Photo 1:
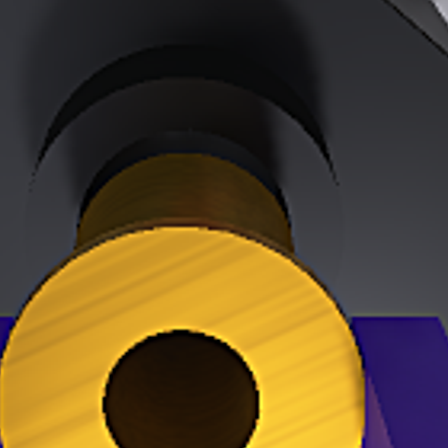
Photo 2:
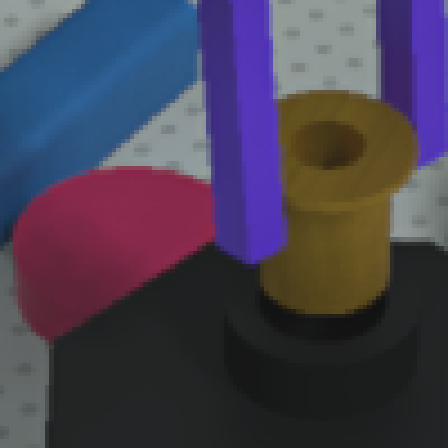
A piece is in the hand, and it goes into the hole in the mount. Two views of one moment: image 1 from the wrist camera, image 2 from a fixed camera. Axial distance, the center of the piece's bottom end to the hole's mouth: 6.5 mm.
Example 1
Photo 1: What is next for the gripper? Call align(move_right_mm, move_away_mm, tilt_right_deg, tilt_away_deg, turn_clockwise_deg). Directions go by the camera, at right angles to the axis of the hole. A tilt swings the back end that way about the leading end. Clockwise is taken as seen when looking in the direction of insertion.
align(-0.1, 0.0, 0, 0, 0)
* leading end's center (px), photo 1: (184, 259)
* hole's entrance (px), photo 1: (183, 233)
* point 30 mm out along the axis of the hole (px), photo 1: (181, 376)
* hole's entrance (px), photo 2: (322, 300)
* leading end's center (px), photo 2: (323, 271)
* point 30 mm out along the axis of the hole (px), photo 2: (327, 165)
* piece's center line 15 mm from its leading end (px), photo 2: (325, 205)
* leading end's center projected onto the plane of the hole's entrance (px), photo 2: (322, 300)
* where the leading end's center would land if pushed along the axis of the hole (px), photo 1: (184, 233)
